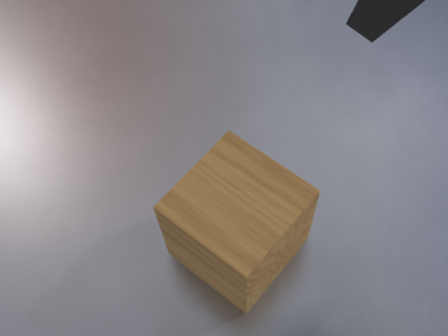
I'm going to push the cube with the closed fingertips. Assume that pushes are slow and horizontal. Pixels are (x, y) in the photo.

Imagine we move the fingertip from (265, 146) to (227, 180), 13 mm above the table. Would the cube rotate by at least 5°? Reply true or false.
true
